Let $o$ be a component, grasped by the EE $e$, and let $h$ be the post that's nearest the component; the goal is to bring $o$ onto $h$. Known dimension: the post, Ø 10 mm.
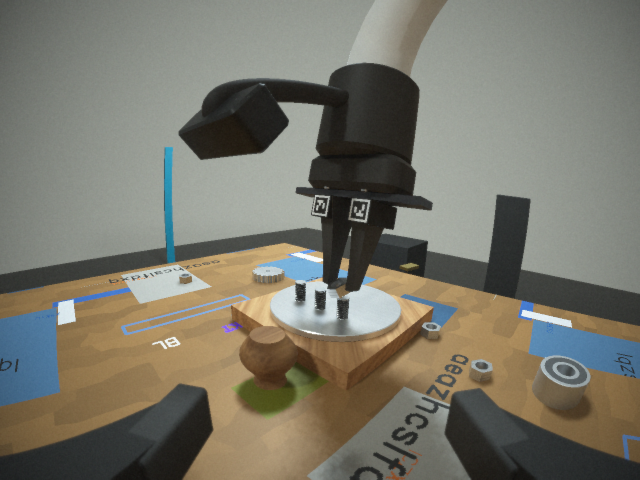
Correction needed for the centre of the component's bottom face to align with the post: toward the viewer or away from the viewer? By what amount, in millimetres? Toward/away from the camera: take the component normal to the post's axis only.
away, 2.7 mm

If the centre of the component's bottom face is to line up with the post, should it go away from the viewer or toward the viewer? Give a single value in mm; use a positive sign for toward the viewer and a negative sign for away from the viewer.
-2.7

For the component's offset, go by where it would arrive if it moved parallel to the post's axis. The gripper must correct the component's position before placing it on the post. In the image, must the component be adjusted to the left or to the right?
To the right

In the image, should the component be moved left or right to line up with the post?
Right

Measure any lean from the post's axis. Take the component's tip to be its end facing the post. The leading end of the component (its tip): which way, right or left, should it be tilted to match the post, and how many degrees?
Left, 25°

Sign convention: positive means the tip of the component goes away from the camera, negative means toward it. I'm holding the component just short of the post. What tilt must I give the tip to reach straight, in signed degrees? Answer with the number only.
-7

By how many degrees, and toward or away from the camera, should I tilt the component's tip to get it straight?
7 degrees, toward the camera.
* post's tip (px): [343, 297]
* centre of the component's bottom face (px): [341, 292]
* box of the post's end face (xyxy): [337, 295, 349, 299]
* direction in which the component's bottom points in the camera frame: [0.39, 0.88, 0.26]
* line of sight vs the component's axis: 64 deg
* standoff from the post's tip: 5.1 mm
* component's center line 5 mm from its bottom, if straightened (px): [341, 286]
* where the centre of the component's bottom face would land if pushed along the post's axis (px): [341, 298]
